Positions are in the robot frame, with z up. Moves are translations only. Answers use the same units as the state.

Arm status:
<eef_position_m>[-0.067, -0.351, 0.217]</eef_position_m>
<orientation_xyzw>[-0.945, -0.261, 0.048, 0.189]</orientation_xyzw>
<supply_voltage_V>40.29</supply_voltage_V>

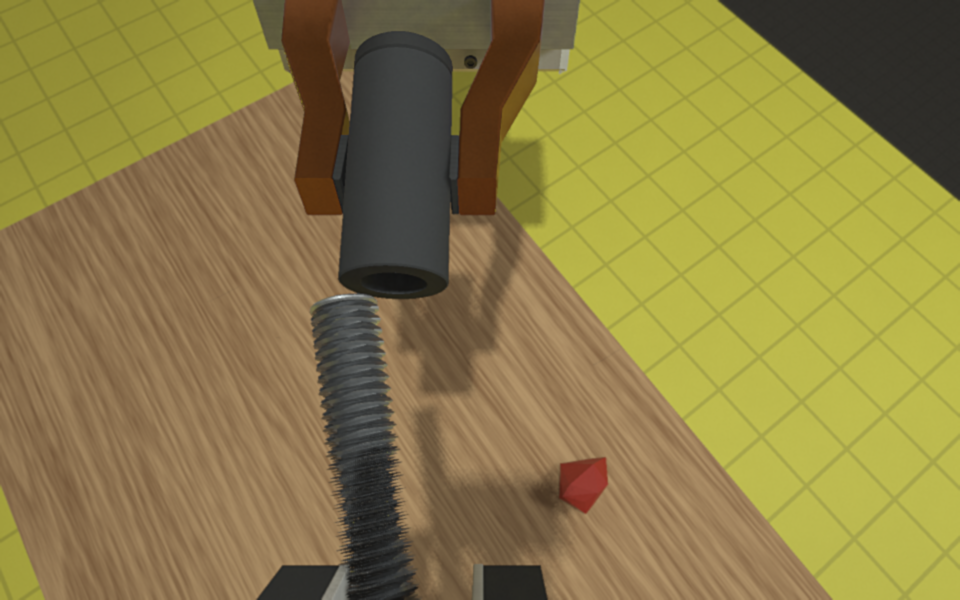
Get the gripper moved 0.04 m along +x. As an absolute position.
[-0.027, -0.351, 0.217]

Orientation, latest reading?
[-0.945, -0.261, 0.048, 0.189]
